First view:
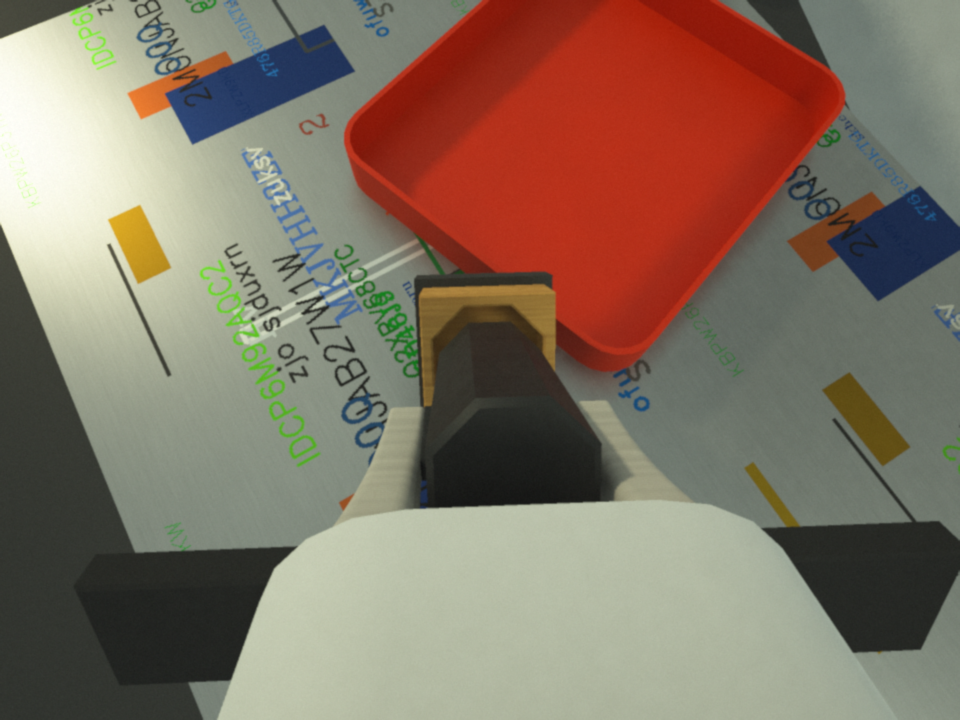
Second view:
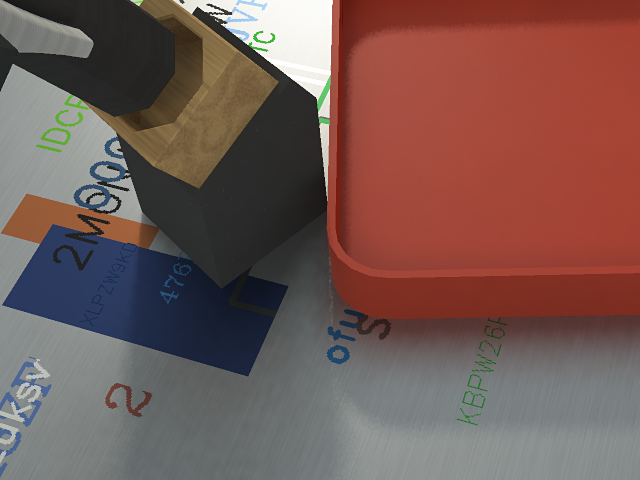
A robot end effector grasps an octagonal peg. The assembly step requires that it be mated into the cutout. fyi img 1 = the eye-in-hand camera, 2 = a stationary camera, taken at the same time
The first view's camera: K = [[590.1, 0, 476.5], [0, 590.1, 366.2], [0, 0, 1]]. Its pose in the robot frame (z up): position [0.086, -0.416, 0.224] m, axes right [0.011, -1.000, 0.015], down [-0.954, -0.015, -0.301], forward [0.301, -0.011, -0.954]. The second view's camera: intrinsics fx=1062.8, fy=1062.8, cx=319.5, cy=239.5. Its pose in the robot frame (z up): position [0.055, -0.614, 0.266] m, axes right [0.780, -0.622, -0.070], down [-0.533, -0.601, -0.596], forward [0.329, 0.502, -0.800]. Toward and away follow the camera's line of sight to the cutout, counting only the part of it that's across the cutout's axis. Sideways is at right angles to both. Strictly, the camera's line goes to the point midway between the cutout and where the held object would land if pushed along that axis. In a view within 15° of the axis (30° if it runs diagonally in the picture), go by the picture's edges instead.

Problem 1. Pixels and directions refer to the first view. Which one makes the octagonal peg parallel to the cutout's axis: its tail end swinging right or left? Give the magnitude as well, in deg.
0.2° right

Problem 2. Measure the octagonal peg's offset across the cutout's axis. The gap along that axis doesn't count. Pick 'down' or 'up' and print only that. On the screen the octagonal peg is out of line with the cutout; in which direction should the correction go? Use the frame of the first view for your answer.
up

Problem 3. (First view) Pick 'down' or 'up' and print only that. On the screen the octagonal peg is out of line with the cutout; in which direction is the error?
down

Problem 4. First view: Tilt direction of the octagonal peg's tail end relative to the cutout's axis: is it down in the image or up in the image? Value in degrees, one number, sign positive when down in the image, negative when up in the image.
0.2
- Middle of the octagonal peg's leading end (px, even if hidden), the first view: (490, 370)
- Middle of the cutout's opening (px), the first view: (488, 361)
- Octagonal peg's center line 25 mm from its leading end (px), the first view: (496, 398)
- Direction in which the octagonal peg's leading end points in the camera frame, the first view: [-0.03, -0.23, 0.97]
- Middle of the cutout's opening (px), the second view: (152, 73)
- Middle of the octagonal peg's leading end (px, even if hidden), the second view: (135, 66)
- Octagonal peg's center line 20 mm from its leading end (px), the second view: (85, 36)
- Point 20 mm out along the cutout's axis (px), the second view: (105, 44)
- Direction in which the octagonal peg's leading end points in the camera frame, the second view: [0.45, 0.22, 0.87]
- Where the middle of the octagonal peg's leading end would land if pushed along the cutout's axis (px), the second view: (150, 76)
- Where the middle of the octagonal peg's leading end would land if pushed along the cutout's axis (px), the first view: (488, 364)
